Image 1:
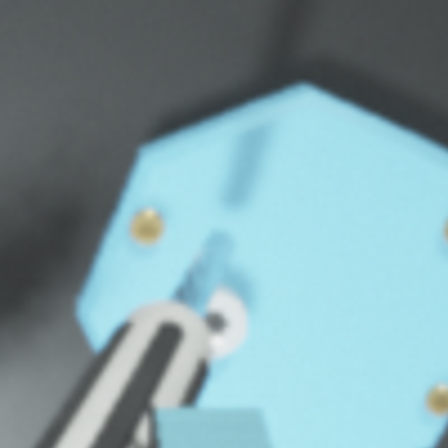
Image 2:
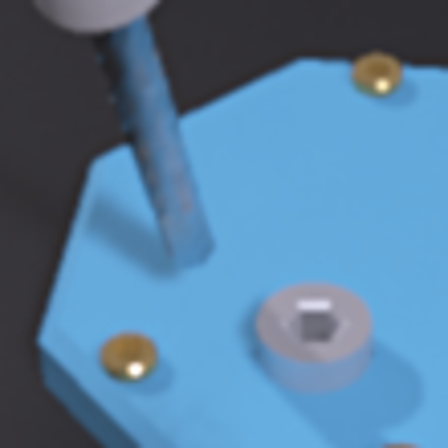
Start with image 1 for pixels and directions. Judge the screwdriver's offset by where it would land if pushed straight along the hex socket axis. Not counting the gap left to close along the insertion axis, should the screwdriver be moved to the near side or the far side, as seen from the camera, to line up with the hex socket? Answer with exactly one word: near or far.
far

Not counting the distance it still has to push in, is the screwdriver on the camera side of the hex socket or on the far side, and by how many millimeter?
On the camera side, 14.4 mm.

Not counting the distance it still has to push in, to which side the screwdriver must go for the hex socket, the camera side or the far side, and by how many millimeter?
To the far side, 14.4 mm.

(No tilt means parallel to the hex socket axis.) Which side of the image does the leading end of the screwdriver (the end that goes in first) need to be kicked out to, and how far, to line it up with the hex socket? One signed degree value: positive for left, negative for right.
15°

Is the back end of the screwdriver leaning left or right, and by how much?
Left, 15°

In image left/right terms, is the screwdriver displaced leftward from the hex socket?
No

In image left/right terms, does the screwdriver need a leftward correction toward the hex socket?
Yes

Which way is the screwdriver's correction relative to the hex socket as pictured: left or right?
Left
